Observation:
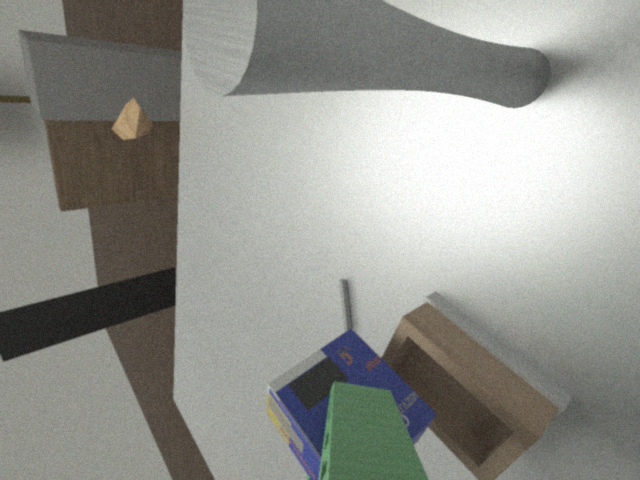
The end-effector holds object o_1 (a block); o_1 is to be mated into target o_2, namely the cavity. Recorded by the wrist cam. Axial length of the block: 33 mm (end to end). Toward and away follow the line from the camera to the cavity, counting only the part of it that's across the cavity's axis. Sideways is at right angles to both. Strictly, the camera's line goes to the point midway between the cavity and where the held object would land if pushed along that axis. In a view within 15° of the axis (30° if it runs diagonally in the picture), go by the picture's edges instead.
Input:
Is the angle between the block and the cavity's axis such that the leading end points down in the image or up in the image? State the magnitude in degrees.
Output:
up, 2 degrees
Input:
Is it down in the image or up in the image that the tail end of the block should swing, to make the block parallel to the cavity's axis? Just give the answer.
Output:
up
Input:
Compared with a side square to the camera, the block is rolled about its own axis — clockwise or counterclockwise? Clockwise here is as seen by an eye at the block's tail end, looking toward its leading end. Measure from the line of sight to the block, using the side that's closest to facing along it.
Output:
counterclockwise
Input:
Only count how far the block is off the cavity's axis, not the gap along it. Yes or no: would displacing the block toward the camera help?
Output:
Yes
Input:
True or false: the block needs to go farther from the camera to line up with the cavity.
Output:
False
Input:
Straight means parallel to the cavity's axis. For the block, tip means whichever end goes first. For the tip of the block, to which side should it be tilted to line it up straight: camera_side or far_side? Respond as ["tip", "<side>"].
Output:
["tip", "far_side"]
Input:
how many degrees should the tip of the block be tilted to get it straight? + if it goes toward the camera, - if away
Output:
-10°
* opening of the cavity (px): (441, 398)
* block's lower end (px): (384, 381)
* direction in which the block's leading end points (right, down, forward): [0.77, -0.34, 0.54]
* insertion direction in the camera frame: [0.74, -0.20, 0.64]
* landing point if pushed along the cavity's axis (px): (402, 368)
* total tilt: 11 degrees
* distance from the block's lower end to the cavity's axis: 14.8 mm
